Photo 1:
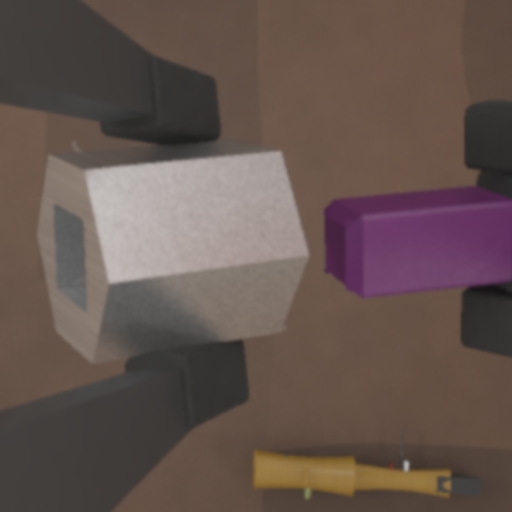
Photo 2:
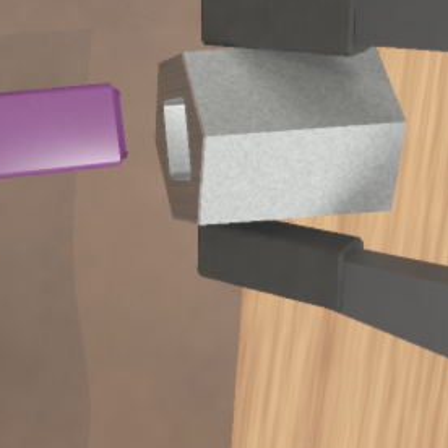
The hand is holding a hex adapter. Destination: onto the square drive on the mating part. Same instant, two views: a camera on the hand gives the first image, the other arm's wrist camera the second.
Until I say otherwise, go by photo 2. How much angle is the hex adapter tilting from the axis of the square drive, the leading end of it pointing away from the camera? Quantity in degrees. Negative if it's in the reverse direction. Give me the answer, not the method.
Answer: 12
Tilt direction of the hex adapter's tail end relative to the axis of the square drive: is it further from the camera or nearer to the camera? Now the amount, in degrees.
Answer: nearer, 12°
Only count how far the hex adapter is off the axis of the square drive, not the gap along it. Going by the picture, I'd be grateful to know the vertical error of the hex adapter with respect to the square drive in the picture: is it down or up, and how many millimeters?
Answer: Down, 3.3 mm
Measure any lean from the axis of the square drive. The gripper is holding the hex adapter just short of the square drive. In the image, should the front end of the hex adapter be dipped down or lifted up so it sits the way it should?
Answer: down
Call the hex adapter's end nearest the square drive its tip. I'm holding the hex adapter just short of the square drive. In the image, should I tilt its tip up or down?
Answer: Down
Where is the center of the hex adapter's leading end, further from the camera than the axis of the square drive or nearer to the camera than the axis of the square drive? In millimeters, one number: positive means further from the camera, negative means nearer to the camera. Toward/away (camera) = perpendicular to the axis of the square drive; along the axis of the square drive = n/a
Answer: 1.7
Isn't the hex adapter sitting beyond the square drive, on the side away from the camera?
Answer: Yes
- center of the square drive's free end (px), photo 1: (334, 248)
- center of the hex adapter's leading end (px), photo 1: (256, 232)
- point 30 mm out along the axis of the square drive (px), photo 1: (138, 268)
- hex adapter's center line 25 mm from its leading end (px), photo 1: (99, 252)
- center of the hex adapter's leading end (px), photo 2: (176, 139)
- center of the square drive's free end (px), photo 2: (111, 125)
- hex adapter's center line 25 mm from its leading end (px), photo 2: (332, 127)
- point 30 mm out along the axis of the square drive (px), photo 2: (283, 108)
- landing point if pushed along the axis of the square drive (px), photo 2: (109, 146)
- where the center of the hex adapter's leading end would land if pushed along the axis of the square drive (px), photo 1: (330, 225)
